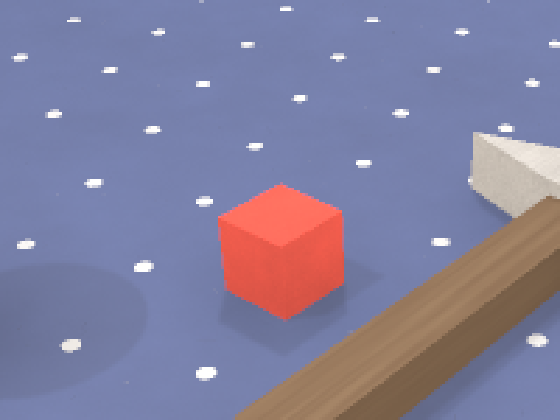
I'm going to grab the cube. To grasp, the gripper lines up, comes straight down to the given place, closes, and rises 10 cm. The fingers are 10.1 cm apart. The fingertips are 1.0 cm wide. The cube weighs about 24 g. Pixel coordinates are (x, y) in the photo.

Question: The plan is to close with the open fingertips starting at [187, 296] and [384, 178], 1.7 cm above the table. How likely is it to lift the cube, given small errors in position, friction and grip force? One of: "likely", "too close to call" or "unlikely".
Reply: likely
